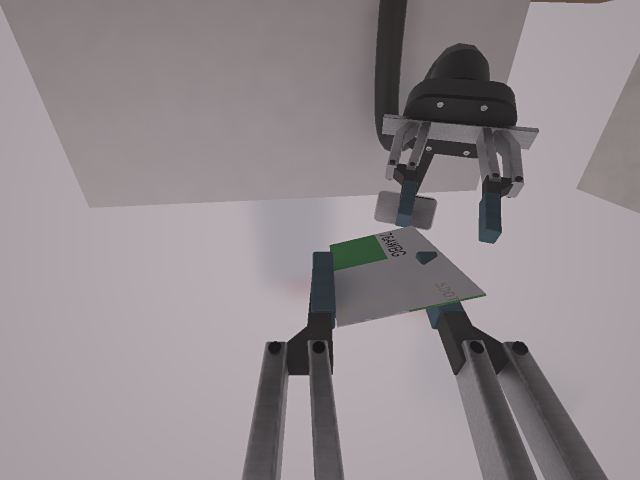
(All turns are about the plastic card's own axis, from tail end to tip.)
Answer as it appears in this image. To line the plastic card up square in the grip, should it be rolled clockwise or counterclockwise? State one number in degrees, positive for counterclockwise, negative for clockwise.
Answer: -14.2
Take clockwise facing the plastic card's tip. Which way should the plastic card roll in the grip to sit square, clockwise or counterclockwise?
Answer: counterclockwise
